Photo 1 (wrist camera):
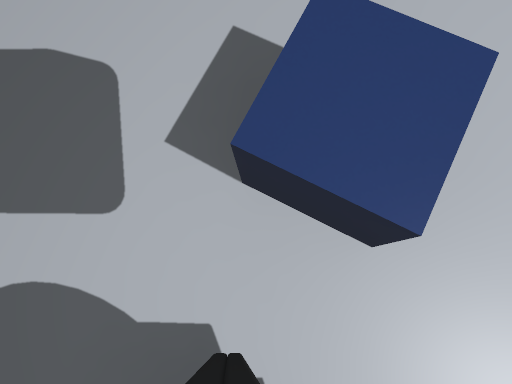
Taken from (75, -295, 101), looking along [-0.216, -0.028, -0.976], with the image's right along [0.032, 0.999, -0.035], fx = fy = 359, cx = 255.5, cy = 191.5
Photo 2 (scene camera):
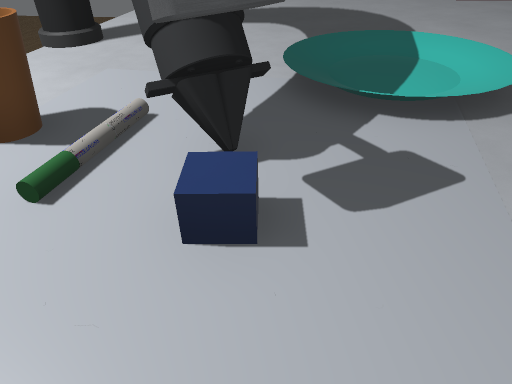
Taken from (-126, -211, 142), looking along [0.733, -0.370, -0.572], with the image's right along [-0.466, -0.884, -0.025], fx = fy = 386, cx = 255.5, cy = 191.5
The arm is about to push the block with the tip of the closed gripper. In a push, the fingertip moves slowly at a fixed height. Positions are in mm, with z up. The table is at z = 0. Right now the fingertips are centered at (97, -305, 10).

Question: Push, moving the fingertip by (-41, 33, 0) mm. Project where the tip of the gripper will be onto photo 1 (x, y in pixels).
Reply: (352, 193)

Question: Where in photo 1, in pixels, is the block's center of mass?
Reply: (349, 128)

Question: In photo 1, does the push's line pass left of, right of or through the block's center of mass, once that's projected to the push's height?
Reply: Right of it

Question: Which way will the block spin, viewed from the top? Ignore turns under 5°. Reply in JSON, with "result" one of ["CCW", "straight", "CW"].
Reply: {"result": "CCW"}

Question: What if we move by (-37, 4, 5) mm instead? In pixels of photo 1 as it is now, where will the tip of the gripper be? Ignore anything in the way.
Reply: (240, 206)
